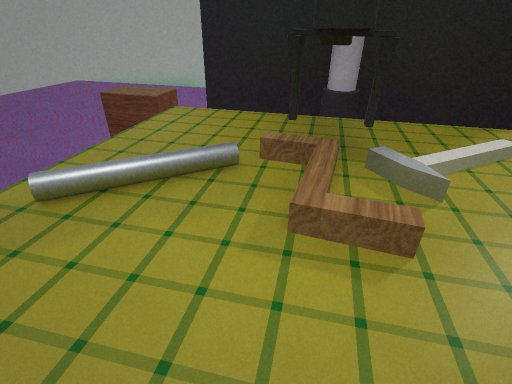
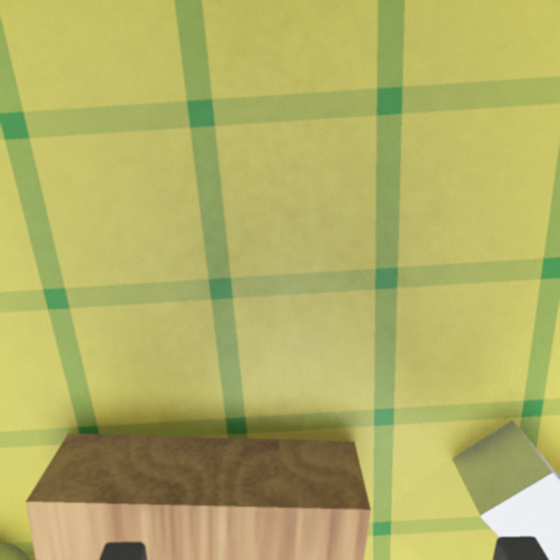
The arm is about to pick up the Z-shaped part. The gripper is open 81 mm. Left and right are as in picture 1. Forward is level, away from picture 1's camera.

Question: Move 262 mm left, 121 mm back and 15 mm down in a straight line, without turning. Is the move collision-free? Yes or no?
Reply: Yes
